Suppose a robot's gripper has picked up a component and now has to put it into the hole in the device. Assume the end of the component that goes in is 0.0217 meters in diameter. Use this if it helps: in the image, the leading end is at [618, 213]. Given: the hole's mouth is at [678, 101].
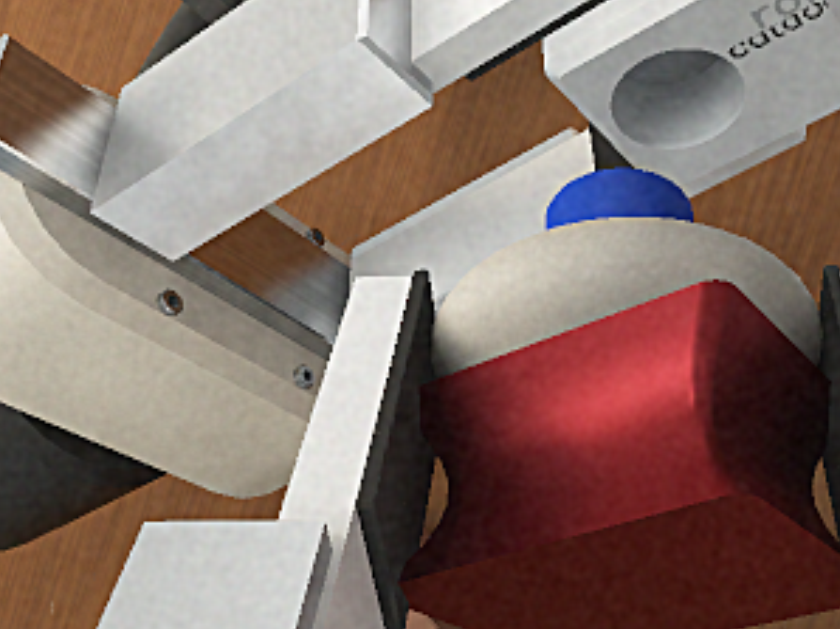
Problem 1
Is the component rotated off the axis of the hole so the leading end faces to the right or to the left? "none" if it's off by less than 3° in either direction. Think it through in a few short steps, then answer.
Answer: Leading end at [618, 213]
50 mm back along its center line: [636, 542]
If it were straight, that would be at [659, 531]
The difference has a component of 25.6 px to the left
At about 8.33 px/mm, that's 25.6 / 8.33 = 3.1 mm
Its back end leans asin(3.1 / 50) = 4° that way, so its leading end points to the right
=> Right
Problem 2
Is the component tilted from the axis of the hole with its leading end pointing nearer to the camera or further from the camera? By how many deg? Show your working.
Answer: If it were straight, the component would be seen about 50° from end-on
It's seen about 53° from end-on
Its back end leans 53 - 50 = 3° further from the camera, so its leading end points nearer to the camera
=> 3° nearer
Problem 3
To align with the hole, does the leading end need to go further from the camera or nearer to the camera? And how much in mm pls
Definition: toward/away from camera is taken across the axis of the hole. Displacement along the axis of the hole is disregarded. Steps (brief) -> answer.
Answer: Leading end at [618, 213], hole at [678, 101]
Gap along the axis ≈ 23.3 mm
Pushed straight in, it lands at [604, 103]
Its miss has a component of 10.1 px nearer to the camera
Scale that way ≈ 4.52 px/mm
Offset = 10.1 / 4.52 = 2.2 mm
=> 2.2 mm further
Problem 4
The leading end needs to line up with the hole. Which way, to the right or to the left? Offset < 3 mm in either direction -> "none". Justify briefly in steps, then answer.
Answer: Leading end at [618, 213], hole at [678, 101]
Gap along the axis ≈ 23.3 mm
Pushed straight in, it lands at [604, 103]
Its miss has a component of 72.7 px to the left
Scale that way ≈ 6.22 px/mm
Offset = 72.7 / 6.22 = 11.7 mm
=> Right
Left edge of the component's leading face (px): [550, 220]
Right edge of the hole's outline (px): [745, 90]
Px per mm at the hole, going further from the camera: 4.5
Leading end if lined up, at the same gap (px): [698, 210]
